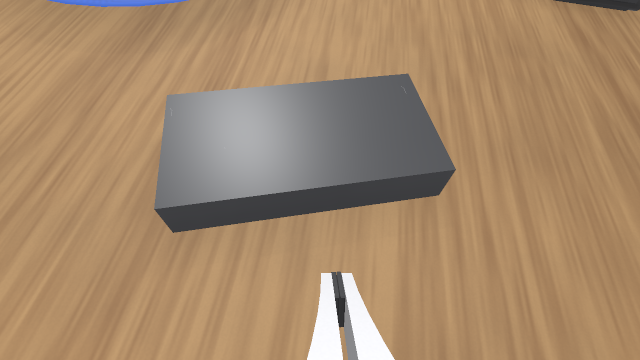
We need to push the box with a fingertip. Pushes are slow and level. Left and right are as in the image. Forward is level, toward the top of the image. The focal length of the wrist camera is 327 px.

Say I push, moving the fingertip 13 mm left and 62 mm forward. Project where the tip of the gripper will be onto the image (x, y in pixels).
[302, 144]

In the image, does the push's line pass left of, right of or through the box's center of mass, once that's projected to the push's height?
Through it

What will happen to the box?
It slides along with almost no turn.

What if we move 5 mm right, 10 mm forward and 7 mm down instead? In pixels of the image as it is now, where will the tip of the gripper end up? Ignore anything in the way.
[347, 264]
